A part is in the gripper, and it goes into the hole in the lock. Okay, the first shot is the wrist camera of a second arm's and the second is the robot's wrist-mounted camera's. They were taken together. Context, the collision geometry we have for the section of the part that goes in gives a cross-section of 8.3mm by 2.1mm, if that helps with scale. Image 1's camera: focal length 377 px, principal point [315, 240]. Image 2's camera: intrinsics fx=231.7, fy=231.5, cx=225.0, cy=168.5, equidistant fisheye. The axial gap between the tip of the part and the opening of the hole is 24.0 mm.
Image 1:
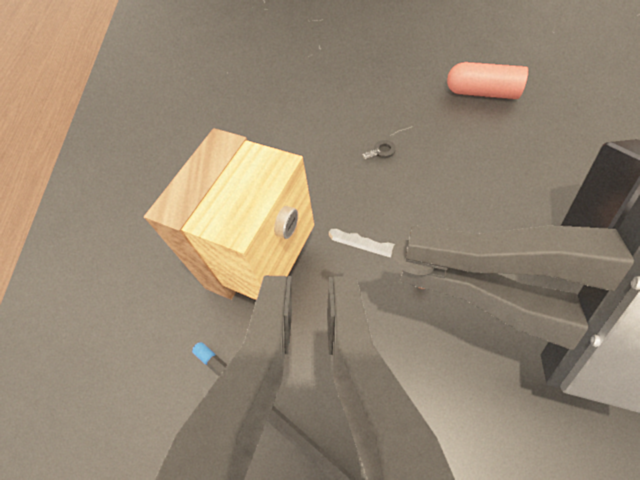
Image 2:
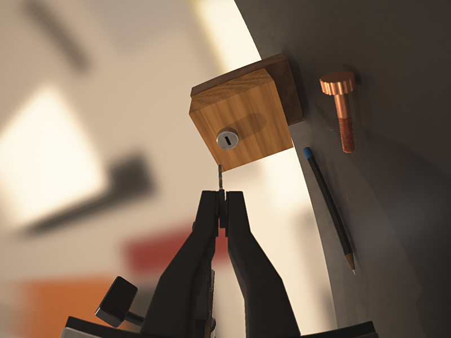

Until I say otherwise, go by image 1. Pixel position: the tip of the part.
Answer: [329, 232]

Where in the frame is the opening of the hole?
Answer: [291, 224]

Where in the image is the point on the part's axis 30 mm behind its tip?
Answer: [387, 249]

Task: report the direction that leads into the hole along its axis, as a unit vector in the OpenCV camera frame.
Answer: [-0.91, -0.32, 0.28]

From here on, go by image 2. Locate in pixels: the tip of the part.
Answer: [219, 165]

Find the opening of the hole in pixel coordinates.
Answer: [228, 140]

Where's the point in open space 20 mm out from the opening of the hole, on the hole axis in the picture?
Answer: [229, 155]

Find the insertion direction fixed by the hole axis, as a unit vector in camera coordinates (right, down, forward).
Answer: [-0.05, -0.64, 0.77]

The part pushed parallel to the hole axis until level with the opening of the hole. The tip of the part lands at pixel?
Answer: [218, 146]

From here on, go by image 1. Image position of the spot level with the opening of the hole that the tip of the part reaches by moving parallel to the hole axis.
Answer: [287, 217]

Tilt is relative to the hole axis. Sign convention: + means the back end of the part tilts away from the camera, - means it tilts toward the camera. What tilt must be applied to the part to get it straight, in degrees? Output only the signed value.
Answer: -2

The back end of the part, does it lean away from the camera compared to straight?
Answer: Yes

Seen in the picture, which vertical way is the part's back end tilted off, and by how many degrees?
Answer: Up, 2°

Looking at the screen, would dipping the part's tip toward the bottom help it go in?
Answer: No

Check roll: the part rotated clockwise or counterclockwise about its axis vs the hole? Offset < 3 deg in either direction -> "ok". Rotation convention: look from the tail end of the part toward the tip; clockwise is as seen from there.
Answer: Clockwise

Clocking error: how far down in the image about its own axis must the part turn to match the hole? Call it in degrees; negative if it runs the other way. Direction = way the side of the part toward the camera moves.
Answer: 24

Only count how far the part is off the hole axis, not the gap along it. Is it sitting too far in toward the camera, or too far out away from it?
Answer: Too far in toward the camera

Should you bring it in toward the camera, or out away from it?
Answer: Out away from it
